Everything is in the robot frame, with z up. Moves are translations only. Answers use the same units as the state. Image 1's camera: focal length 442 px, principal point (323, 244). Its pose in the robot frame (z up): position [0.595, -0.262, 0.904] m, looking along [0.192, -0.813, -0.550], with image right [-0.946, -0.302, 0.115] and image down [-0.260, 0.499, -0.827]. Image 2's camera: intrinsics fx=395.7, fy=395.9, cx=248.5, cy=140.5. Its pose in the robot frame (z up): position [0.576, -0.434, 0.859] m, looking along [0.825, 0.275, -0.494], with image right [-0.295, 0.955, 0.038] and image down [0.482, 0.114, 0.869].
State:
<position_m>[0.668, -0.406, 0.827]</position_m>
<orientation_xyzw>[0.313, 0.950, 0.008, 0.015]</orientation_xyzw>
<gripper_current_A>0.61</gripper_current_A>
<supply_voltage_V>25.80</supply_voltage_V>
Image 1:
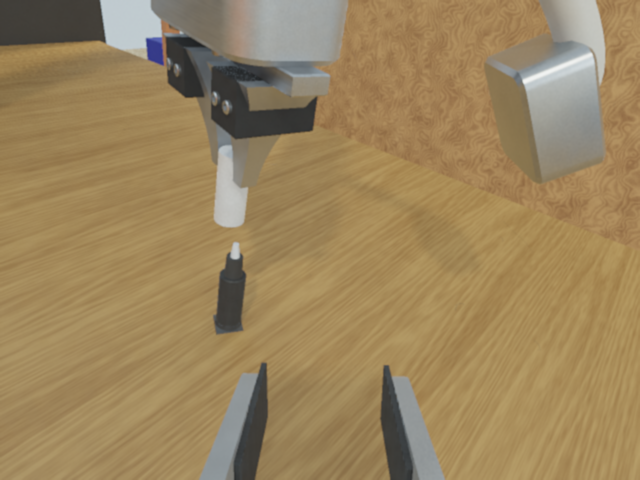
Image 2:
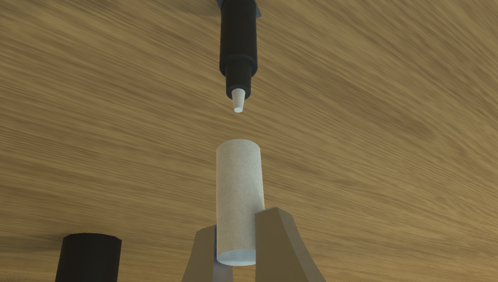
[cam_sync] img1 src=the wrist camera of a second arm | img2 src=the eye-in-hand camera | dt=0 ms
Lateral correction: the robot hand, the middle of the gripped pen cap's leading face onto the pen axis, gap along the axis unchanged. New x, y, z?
[0.664, -0.407, 0.827]

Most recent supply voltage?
25.80 V

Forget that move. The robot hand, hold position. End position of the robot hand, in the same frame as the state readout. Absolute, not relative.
[0.668, -0.406, 0.827]
